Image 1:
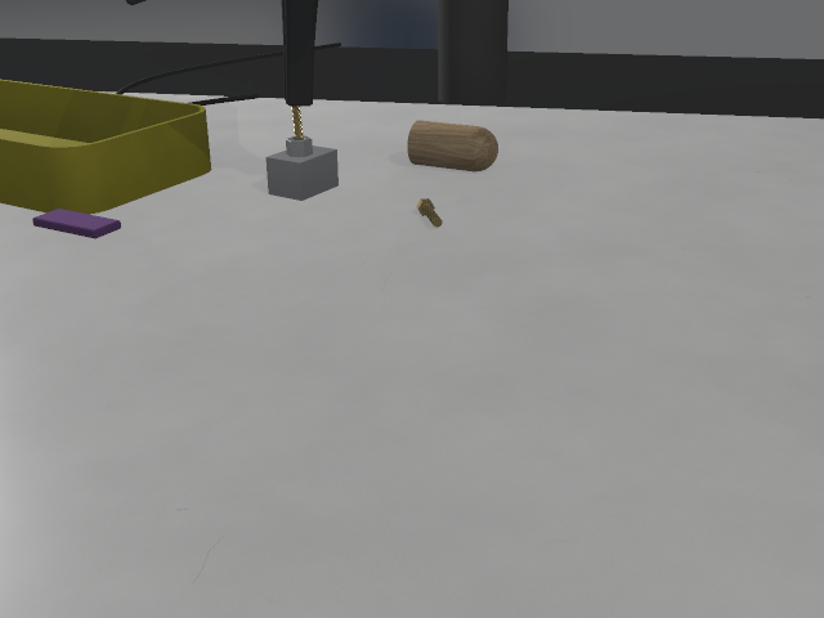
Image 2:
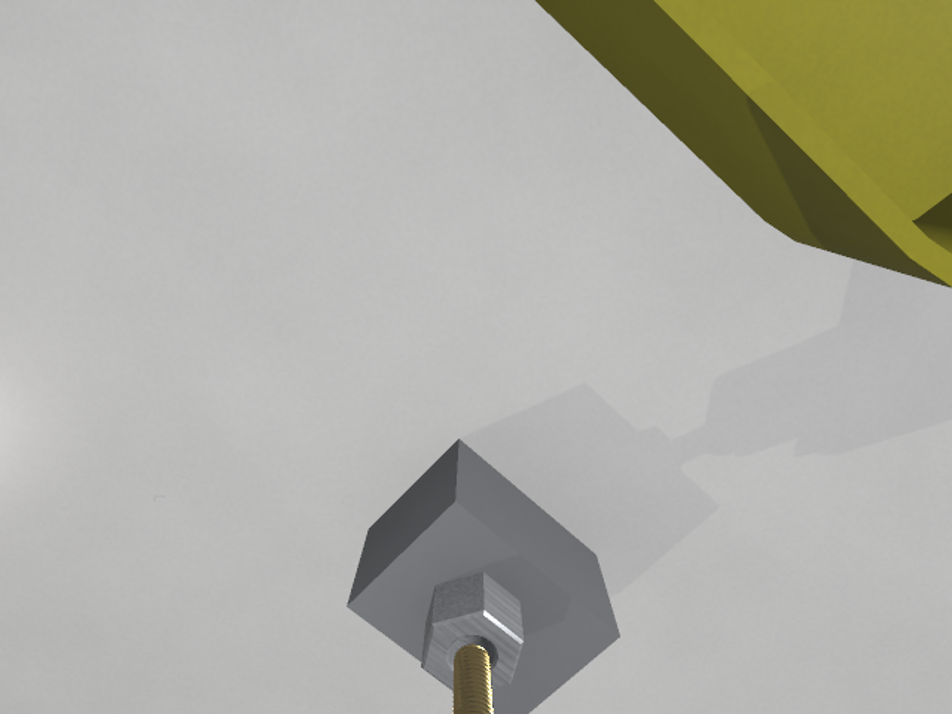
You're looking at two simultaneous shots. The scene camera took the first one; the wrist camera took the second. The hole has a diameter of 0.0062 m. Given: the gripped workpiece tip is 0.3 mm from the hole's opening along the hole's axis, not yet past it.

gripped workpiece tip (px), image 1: [299, 138]
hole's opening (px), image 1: [298, 138]
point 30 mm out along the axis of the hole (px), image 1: [295, 83]
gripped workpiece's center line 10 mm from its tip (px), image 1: [297, 120]
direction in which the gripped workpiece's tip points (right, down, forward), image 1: [0.05, 0.92, 0.39]
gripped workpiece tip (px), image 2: [471, 658]
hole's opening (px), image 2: [472, 656]
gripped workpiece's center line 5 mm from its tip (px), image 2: [472, 685]
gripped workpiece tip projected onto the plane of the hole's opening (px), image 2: [471, 657]
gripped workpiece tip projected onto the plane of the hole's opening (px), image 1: [299, 138]
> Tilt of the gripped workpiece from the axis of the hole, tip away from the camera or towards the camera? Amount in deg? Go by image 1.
1.1 degrees towards
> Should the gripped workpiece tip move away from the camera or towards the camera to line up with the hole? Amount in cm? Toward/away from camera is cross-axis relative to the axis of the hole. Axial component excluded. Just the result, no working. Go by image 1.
0.00 cm
